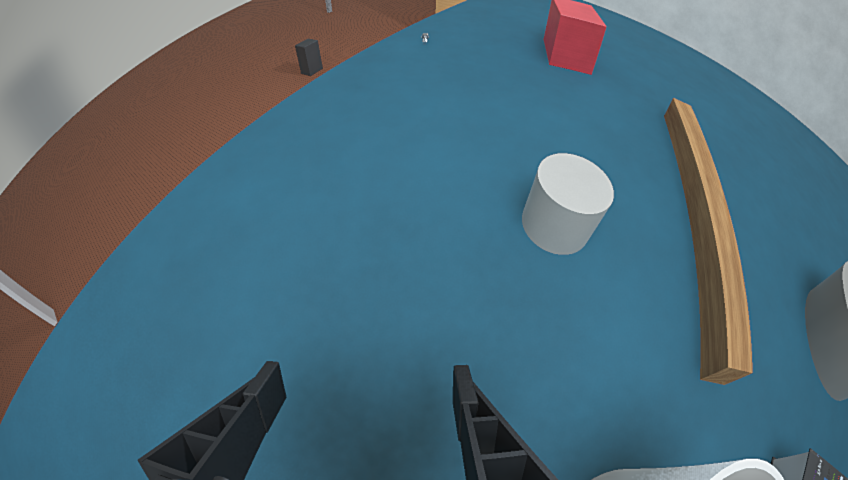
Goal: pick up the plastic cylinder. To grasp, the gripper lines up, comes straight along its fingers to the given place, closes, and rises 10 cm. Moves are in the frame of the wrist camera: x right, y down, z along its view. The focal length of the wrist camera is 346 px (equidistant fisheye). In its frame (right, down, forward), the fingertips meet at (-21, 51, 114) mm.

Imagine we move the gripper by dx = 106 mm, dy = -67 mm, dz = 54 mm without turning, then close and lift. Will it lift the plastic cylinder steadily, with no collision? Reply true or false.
false
